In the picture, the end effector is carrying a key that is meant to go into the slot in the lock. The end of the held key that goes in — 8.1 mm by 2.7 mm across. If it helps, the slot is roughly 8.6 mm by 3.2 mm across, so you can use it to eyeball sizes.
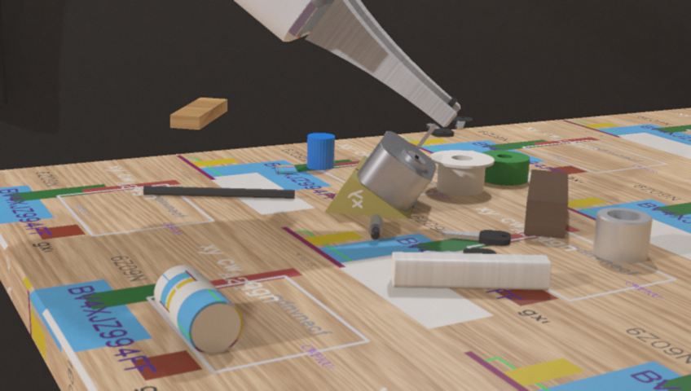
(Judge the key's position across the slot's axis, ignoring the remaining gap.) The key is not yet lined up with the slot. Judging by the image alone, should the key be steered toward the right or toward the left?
Toward the right

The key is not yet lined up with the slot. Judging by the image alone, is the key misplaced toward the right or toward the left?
Toward the left

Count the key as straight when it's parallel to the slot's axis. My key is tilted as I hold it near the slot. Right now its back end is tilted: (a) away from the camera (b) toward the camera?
b

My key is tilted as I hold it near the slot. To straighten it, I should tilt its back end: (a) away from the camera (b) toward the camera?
a

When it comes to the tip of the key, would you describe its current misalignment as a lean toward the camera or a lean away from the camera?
Away
